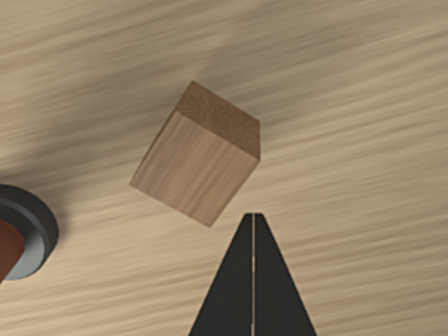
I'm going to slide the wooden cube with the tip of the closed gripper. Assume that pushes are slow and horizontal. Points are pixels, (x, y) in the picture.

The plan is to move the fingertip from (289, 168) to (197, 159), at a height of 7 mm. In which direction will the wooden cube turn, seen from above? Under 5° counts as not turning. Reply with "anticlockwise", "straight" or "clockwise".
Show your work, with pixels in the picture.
In the picture, it goes mostly left.
The center of mass is at (200, 149). Projected to the push's height, it's at (205, 134).
The push's line passes below the center of mass.
Pushing left, below the center of mass, turns it clockwise.
Answer: clockwise
